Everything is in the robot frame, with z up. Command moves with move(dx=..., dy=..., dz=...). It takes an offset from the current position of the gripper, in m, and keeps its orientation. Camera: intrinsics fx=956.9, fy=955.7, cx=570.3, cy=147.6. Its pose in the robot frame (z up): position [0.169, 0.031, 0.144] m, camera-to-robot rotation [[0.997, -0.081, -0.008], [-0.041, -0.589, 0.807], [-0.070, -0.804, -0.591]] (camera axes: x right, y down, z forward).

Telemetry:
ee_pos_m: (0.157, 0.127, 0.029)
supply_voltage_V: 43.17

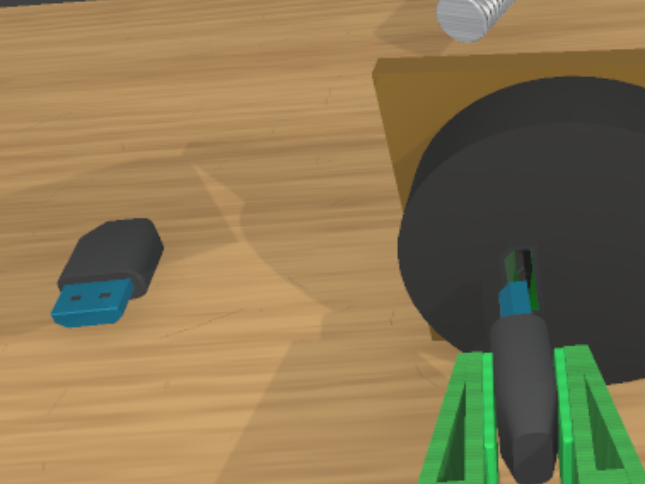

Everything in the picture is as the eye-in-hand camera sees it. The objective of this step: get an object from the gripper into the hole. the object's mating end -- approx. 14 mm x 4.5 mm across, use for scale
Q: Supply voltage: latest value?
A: 43.17 V
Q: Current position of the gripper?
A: (0.157, 0.127, 0.029)
